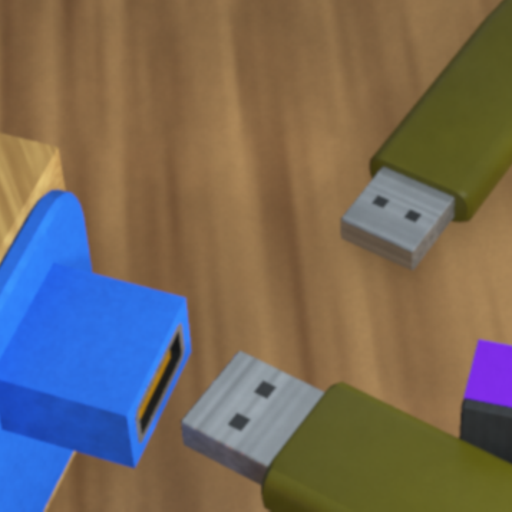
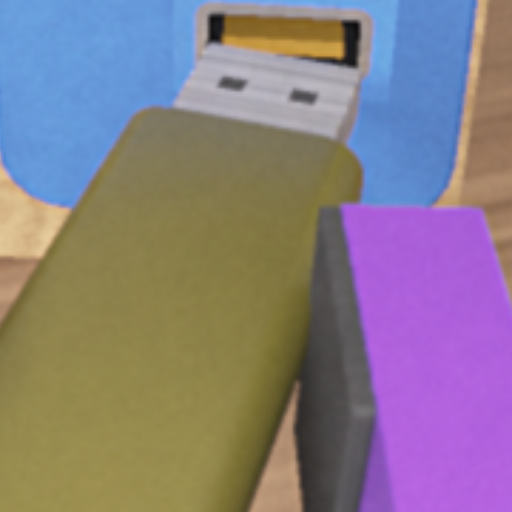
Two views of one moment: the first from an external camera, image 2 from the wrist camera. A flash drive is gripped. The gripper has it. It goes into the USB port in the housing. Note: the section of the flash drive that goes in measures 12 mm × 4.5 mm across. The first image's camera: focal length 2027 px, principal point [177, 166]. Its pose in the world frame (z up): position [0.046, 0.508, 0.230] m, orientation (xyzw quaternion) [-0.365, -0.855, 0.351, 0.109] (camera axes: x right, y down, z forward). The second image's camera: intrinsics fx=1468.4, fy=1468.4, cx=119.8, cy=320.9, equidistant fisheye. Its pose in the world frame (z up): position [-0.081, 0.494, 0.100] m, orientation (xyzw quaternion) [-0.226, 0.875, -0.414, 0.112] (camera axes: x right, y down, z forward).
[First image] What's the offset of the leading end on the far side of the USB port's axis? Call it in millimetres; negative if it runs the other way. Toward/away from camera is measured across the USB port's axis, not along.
0.0

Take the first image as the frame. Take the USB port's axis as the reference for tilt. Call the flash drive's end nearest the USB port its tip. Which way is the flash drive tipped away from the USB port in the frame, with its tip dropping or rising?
rising

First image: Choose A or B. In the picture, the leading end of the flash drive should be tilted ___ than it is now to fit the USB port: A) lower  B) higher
A

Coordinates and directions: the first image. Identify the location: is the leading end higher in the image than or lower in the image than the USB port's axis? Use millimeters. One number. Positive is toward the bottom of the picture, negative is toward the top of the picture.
0.0

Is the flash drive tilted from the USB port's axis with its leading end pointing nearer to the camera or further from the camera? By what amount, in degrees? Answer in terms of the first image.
Further, 8°
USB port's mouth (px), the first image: [160, 382]
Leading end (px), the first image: [210, 396]
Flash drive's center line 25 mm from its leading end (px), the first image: [402, 494]
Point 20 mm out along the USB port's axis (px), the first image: [326, 428]
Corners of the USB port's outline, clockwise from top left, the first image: [178, 329], [181, 354], [141, 436], [138, 411]
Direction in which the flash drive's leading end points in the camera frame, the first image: [-0.82, -0.37, 0.43]
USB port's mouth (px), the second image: [283, 42]
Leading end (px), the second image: [283, 80]
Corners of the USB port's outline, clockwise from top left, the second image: [207, 12], [362, 20], [357, 72], [206, 64]
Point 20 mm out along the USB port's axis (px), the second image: [282, 180]
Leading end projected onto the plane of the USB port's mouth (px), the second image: [283, 42]
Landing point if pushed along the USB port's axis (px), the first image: [160, 382]
